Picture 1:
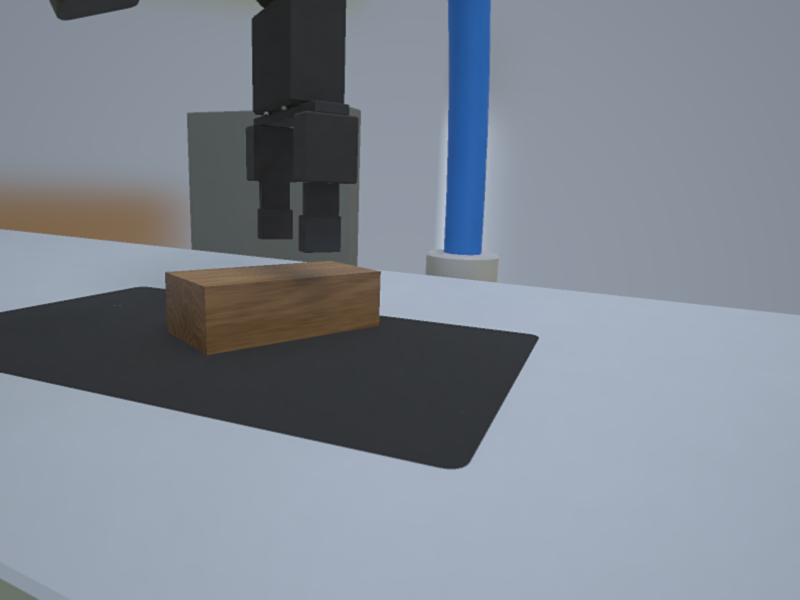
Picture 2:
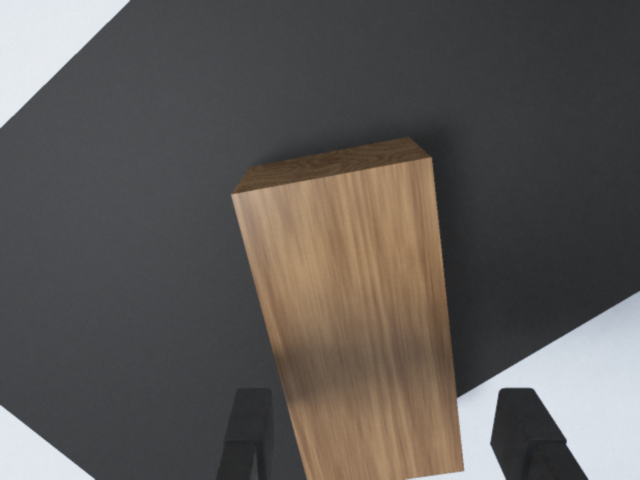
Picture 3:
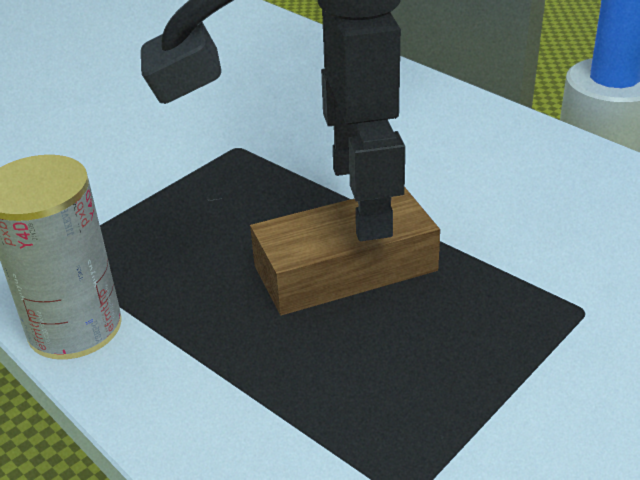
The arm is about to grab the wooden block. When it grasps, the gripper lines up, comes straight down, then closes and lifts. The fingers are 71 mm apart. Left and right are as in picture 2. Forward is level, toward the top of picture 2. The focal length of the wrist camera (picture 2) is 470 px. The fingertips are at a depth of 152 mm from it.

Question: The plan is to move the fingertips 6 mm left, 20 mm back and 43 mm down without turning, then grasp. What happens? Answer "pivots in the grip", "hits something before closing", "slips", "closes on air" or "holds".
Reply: hits something before closing

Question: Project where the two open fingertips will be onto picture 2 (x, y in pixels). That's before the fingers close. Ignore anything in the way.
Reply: (269, 381) and (436, 381)
